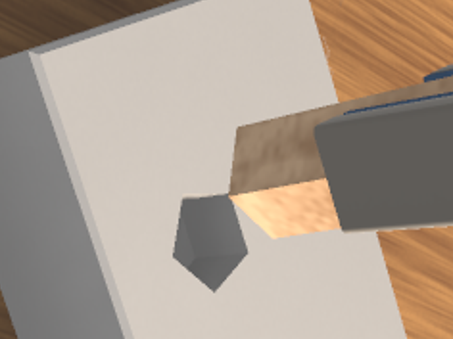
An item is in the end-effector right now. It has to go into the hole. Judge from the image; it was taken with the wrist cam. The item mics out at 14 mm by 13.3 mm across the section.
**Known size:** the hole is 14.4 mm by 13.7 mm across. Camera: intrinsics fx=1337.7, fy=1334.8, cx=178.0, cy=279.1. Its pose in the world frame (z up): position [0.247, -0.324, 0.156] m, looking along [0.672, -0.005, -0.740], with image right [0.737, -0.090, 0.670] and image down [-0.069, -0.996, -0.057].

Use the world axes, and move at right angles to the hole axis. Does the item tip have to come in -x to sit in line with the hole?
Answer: no
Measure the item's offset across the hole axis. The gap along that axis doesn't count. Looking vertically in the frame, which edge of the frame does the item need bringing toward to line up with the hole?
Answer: The bottom edge
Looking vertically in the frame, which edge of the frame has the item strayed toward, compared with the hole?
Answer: The top edge
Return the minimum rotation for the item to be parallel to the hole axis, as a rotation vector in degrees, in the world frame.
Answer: [2, -2, 0]
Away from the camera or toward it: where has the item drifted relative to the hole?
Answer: Toward it
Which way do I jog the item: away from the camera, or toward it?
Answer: away
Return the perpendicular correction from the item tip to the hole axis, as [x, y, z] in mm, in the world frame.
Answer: [10.4, -6.0, 0.0]
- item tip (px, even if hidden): (263, 178)
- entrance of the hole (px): (210, 237)
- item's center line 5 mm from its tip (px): (295, 171)
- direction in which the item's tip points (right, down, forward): [-0.69, 0.09, 0.71]
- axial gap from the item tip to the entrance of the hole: 21 mm
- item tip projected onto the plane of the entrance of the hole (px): (148, 196)
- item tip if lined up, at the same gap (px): (325, 224)
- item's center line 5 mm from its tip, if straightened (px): (294, 173)
